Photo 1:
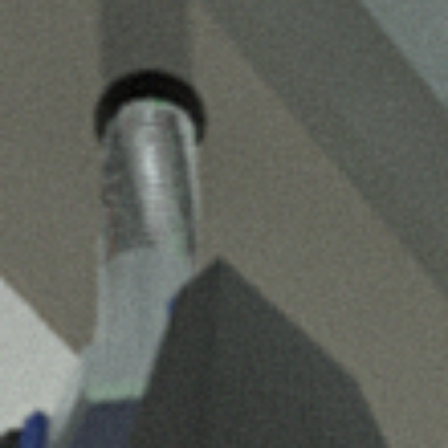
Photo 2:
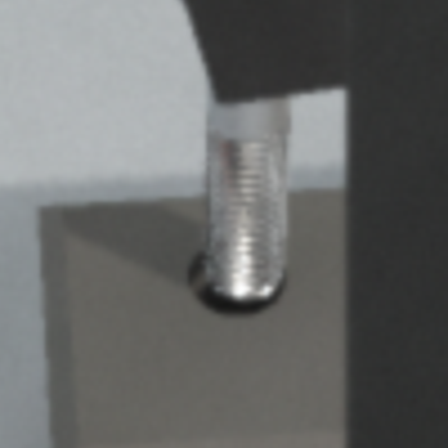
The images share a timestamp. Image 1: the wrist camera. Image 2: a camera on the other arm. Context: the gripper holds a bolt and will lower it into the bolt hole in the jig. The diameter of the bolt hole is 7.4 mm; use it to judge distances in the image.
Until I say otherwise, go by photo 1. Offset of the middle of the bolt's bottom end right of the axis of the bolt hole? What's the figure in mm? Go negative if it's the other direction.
0
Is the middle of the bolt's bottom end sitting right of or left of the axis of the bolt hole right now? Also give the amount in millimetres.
0 mm
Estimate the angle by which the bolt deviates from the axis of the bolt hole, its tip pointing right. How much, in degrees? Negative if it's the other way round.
0.2
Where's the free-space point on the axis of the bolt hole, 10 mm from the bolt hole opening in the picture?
(149, 197)
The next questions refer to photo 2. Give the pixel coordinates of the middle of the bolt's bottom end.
(244, 268)
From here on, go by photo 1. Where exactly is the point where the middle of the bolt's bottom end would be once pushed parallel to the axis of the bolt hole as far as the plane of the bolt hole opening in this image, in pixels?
(150, 128)
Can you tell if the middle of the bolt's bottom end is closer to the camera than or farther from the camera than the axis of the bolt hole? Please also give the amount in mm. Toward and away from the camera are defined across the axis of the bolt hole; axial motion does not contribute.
farther, 1 mm
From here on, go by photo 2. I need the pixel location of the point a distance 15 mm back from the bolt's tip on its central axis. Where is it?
(247, 139)
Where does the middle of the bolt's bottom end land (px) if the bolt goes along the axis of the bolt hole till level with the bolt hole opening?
(244, 279)
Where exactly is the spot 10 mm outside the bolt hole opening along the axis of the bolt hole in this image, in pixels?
(238, 192)
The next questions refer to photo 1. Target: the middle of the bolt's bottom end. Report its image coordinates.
(150, 139)
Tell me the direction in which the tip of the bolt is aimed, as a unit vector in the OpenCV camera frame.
[0.00, -0.58, 0.81]
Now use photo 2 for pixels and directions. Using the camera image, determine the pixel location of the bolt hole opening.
(237, 276)
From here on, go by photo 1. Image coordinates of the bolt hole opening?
(150, 120)
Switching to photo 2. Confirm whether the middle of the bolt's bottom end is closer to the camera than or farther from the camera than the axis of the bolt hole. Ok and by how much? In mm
0 mm
